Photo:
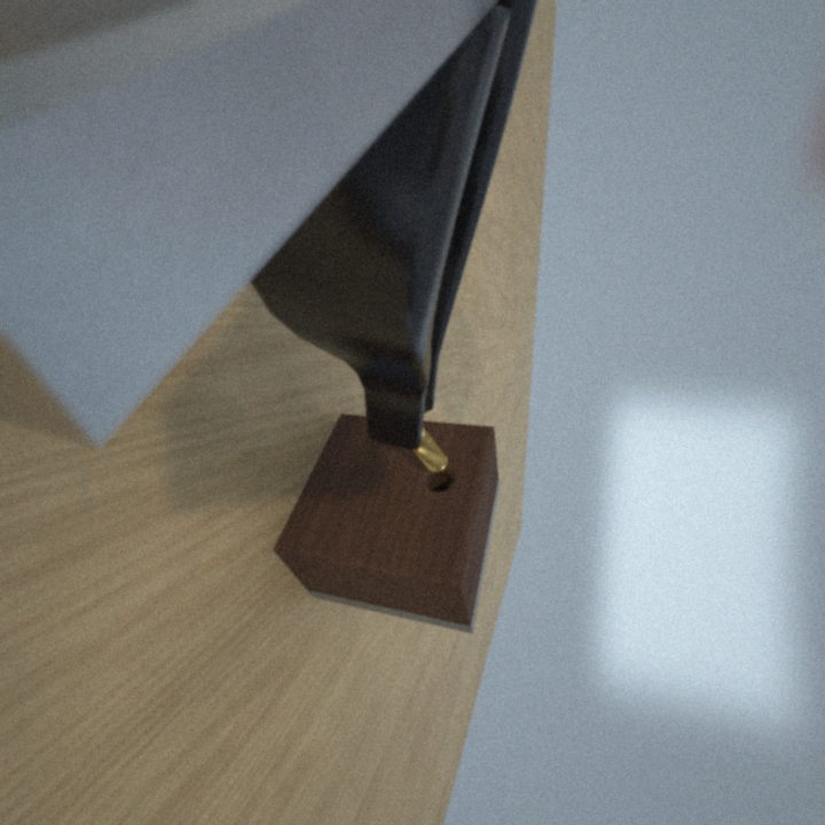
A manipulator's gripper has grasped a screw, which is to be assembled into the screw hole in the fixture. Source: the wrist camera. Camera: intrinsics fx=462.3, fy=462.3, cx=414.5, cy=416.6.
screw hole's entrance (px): (438, 479)
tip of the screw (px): (438, 463)
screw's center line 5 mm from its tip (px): (429, 453)
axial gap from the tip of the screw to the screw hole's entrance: 10 mm
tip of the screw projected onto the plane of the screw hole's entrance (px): (443, 484)
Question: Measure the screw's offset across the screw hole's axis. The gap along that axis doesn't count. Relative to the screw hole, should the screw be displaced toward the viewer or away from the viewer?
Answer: Away from the viewer
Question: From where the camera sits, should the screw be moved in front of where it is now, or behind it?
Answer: behind
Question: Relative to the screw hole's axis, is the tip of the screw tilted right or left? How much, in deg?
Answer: right, 18°
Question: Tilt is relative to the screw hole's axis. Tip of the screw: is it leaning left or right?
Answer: Right.
